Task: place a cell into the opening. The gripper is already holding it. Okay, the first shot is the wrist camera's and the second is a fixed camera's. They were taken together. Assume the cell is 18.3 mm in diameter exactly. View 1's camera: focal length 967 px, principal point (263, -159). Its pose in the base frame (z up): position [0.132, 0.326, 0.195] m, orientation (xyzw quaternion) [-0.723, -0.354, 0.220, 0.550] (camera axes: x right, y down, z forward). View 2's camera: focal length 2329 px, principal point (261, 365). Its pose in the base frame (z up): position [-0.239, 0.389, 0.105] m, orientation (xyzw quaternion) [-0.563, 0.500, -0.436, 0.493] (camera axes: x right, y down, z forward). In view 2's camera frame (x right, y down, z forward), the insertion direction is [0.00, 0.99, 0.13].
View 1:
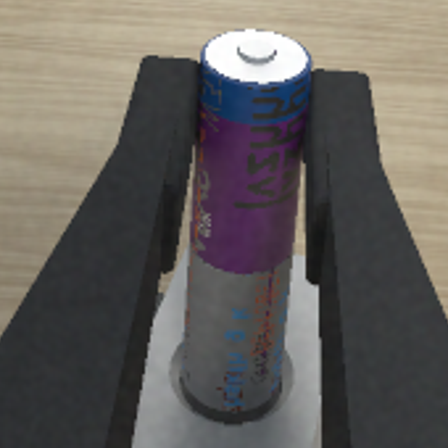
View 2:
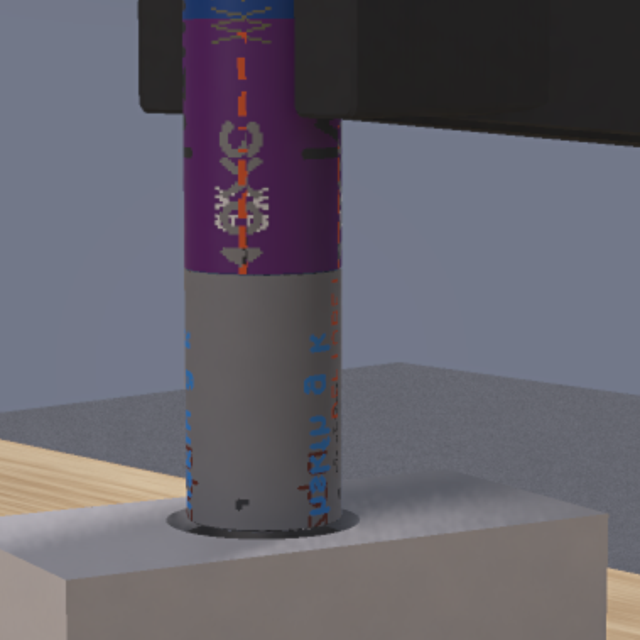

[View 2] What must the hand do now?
It's lined up and straight, so slide it straight in.

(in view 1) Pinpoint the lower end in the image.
(231, 370)

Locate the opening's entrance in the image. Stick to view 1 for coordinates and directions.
(231, 370)

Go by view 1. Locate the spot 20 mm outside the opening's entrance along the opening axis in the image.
(238, 281)

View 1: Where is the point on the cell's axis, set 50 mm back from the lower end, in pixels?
(250, 134)

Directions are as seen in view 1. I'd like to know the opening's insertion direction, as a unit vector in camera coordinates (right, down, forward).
[-0.07, 0.95, 0.30]

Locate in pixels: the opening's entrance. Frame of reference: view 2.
(263, 519)

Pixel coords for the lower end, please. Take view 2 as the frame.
(263, 517)

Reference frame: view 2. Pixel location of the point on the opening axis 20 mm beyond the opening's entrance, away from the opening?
(262, 350)

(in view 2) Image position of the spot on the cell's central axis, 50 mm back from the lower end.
(262, 89)

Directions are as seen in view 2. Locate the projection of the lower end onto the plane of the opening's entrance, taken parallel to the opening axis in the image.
(263, 519)

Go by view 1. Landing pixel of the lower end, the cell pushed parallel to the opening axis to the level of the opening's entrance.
(231, 371)

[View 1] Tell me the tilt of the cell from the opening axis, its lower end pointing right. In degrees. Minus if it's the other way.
0

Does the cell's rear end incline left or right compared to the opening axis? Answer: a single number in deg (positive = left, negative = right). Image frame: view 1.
0
